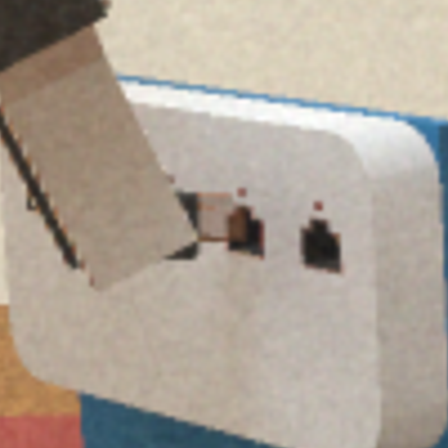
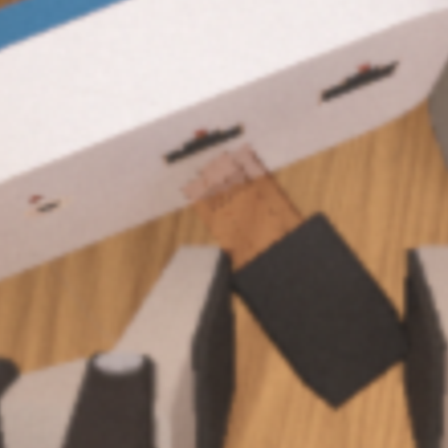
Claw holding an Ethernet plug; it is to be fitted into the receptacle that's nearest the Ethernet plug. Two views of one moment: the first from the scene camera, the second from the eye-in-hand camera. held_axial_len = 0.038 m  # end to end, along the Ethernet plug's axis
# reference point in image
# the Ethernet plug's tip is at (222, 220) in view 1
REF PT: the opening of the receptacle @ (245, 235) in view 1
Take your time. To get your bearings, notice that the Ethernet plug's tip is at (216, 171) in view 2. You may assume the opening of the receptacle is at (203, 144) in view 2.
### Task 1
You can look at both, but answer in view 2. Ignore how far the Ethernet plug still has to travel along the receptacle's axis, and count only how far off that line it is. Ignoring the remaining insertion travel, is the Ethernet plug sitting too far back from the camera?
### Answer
No.
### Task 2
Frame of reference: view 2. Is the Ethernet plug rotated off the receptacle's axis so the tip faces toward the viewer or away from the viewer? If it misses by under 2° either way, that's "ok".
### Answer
Away
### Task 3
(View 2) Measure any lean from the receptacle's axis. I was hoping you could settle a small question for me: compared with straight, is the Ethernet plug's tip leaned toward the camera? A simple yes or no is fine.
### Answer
No
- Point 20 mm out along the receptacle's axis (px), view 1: (160, 249)
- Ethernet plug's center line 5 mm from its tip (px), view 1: (205, 221)
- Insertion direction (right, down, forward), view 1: [0.78, -0.16, 0.61]
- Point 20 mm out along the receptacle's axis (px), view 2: (254, 267)
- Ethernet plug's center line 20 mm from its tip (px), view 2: (297, 279)
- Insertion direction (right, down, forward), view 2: [-0.39, -0.89, 0.22]
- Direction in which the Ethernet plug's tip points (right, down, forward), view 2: [-0.59, -0.74, 0.30]
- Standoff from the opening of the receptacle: 0.52 cm
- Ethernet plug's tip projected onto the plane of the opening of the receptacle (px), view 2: (203, 138)
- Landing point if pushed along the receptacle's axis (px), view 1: (244, 217)
